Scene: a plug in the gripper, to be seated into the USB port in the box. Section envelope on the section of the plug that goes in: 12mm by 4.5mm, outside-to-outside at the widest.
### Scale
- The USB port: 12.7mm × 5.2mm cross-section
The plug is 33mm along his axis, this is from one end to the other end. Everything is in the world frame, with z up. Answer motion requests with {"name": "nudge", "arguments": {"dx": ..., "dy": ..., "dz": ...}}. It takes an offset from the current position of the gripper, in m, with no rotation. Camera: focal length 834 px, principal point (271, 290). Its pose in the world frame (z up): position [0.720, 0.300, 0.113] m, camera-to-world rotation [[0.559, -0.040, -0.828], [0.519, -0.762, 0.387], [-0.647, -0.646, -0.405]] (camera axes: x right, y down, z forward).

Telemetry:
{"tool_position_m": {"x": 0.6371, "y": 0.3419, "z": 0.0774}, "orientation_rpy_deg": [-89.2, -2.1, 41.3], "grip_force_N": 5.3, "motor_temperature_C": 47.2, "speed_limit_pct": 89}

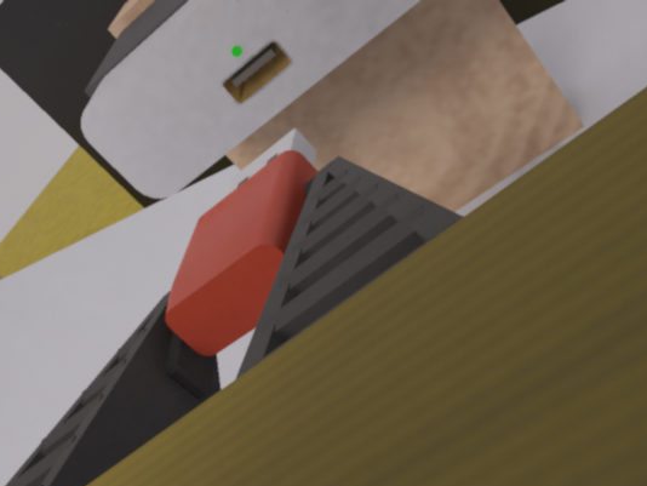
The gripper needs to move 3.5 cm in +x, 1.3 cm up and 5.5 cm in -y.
{"name": "nudge", "arguments": {"dx": 0.0350, "dy": -0.0550, "dz": 0.0130}}
